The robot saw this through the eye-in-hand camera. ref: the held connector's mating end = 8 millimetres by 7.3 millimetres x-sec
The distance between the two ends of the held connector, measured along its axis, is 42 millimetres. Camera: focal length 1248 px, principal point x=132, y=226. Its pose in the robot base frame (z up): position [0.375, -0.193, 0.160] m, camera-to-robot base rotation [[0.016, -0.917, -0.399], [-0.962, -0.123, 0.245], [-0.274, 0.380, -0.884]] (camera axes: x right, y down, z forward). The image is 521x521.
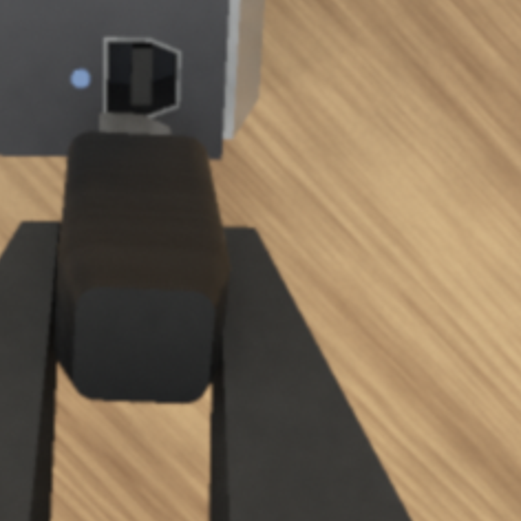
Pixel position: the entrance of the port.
x=141, y=78
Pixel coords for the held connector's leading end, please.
x=133, y=150
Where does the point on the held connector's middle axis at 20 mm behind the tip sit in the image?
x=136, y=226
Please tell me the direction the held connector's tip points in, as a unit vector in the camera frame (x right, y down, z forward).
[-0.02, -0.40, 0.92]
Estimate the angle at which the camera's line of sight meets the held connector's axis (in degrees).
20
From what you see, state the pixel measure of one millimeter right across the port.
9.2
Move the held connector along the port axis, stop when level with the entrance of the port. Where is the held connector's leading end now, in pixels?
x=133, y=123
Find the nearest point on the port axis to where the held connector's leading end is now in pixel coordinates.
x=142, y=103
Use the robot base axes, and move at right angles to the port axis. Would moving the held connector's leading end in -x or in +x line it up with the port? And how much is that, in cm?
0.51 cm +x
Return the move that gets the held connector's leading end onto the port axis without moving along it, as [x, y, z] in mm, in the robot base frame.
[5.1, -0.8, -0.2]
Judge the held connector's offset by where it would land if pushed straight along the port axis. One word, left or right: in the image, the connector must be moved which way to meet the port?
right
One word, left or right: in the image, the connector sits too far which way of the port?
left
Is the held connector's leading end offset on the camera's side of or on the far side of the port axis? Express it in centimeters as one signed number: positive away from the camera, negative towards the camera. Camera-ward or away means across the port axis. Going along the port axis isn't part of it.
0.51
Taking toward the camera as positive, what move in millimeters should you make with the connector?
5.1 mm
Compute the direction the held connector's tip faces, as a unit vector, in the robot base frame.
[0.00, 0.29, -0.96]
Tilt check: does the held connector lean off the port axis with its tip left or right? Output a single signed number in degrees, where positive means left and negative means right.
1
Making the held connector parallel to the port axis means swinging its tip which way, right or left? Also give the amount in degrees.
1° right
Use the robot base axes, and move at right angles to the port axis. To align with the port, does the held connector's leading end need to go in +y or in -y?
-y
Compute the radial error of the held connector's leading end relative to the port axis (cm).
0.52
